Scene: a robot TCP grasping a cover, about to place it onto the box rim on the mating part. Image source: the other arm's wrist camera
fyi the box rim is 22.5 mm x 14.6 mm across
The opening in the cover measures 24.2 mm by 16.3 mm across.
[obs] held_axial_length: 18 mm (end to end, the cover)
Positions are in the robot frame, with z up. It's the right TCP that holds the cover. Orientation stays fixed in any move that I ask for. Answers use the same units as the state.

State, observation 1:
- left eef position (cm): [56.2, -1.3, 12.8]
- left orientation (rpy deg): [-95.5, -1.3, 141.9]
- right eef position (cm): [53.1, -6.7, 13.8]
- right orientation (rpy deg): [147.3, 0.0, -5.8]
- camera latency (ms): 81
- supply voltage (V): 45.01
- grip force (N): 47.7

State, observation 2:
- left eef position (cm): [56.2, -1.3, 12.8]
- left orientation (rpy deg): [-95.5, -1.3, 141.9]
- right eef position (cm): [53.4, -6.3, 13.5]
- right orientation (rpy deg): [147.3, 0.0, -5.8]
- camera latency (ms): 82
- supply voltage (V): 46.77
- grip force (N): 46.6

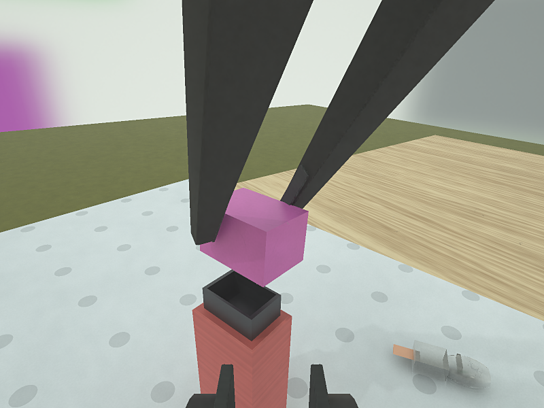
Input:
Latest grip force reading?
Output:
46.6 N
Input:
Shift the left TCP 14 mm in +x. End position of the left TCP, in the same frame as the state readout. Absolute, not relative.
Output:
[57.6, -1.3, 12.8]
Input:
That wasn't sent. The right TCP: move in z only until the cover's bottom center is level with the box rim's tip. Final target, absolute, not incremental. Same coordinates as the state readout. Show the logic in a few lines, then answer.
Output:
Now at [53.4, -6.3, 13.5]
Move by [0.0, 0.0, -1.2]
x: 53.4 + 0.0 = 53.4
y: -6.3 + 0.0 = -6.3
z: 13.5 - 1.2 = 12.3
Answer: [53.4, -6.3, 12.3]
